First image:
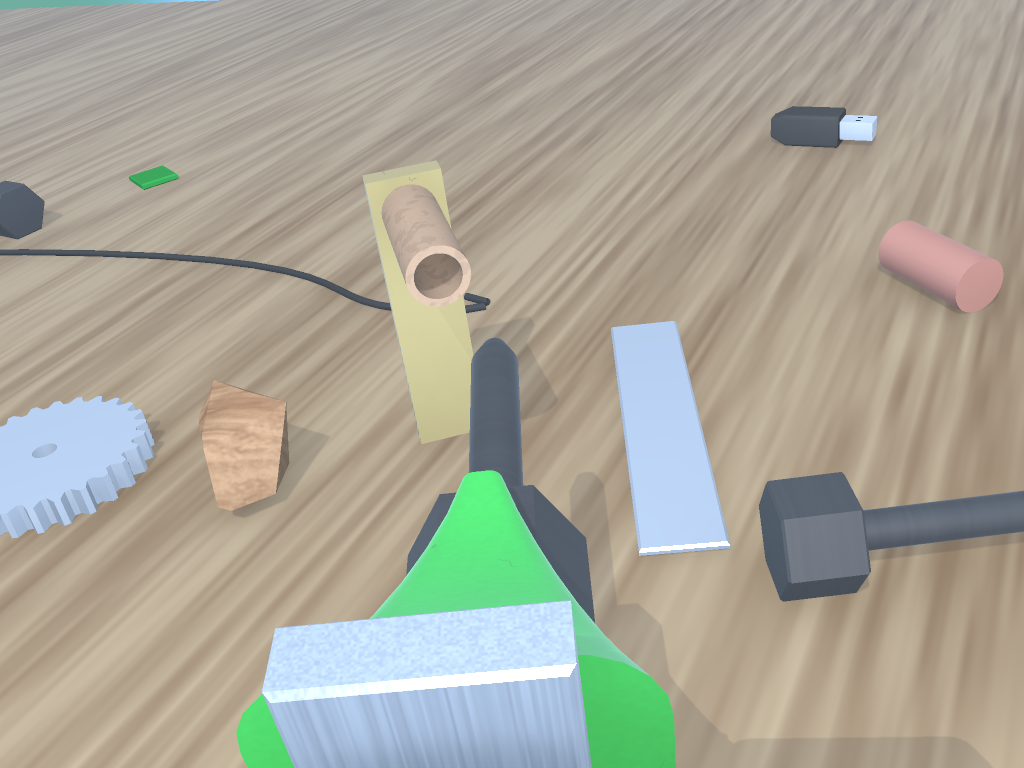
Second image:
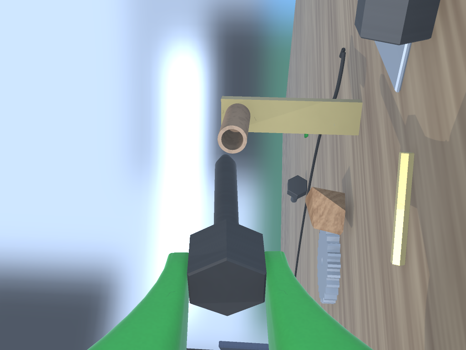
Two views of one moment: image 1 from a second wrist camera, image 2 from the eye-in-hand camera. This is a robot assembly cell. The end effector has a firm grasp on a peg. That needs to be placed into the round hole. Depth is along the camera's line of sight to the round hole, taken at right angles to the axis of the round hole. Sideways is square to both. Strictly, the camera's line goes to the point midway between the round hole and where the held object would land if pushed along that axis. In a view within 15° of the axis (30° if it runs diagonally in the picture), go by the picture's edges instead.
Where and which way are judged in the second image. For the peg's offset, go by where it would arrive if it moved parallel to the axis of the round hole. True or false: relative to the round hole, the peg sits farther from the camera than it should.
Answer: False
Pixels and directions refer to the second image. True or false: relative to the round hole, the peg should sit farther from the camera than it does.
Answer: True
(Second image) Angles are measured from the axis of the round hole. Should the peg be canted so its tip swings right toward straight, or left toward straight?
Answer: Right
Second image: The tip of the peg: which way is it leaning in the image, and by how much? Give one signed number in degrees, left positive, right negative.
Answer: 8°
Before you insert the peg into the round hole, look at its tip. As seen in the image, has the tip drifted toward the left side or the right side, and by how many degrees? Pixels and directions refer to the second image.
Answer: The left side, 8 degrees
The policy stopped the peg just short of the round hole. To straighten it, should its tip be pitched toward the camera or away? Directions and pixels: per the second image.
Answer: Its tip should be pitched away from the camera.
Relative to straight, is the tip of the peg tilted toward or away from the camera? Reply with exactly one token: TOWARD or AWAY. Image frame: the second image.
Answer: TOWARD
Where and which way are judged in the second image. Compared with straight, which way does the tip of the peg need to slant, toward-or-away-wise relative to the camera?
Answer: Away from the camera
